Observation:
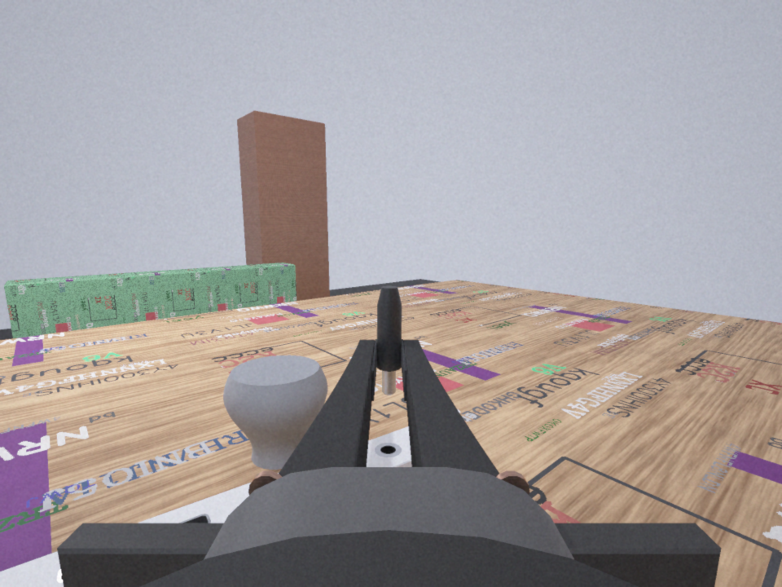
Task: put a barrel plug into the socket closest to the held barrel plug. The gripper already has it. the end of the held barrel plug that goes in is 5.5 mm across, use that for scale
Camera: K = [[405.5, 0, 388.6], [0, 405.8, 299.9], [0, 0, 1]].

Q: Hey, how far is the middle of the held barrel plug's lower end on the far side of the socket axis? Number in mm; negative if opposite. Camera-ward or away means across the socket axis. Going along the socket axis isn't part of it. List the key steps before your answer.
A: Leading end at (388, 393), socket at (388, 449)
Gap along the axis ≈ 22.6 mm
Pushed straight in, it lands at (388, 445)
Its miss has a component of 4.6 px to the far side
Scale that way ≈ 1.33 px/mm
Offset = 4.6 / 1.33 = 3.5 mm
Answer: 3.5
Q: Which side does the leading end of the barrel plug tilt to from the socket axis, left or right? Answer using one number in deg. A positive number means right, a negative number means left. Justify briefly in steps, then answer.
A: Leading end at (388, 393)
30 mm back along its center line: (389, 320)
If it were straight, that would be at (388, 320)
The difference has a component of 0.6 px right
At about 2.59 px/mm, that's 0.6 / 2.59 = 0.2 mm
Its back end leans asin(0.2 / 30) = 0° that way
Answer: 0
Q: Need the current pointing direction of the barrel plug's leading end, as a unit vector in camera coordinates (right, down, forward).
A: [-0.01, 0.98, 0.18]
